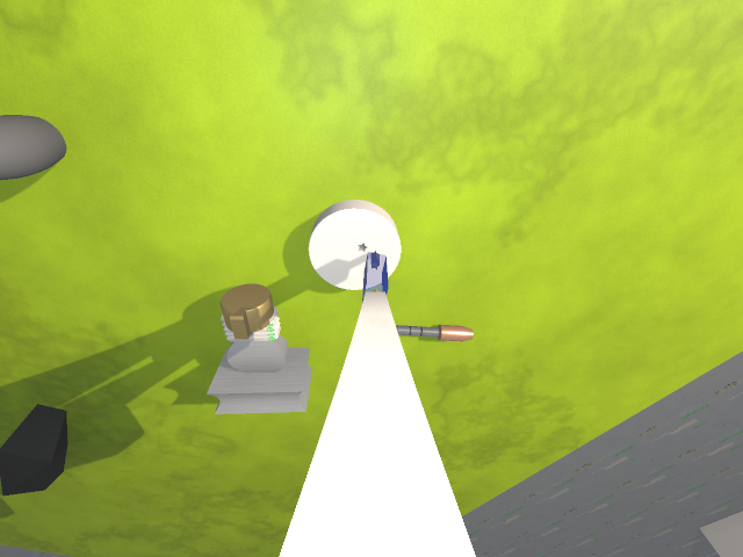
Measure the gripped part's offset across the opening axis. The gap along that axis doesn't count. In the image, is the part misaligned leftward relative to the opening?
No
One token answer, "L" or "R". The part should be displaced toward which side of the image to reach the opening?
L
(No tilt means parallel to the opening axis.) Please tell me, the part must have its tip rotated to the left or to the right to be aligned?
To the left.
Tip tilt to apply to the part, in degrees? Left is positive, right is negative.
+3°
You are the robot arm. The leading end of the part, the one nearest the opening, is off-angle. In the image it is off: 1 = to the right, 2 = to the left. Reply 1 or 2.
1
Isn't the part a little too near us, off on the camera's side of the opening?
No
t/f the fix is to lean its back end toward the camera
false
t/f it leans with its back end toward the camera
true
